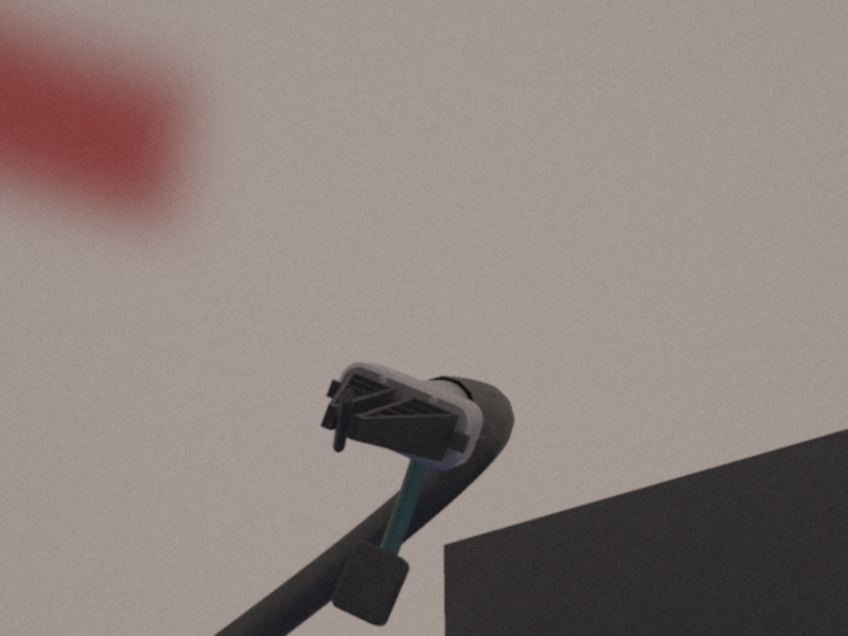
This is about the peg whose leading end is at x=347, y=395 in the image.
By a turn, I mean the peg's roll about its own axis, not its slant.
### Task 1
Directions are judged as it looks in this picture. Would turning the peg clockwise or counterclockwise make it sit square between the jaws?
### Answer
clockwise
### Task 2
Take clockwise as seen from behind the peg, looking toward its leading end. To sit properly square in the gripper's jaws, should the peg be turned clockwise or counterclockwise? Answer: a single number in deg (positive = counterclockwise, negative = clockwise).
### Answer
21
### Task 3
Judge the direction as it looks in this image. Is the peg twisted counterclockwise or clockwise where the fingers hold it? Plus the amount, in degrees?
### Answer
counterclockwise, 21 deg
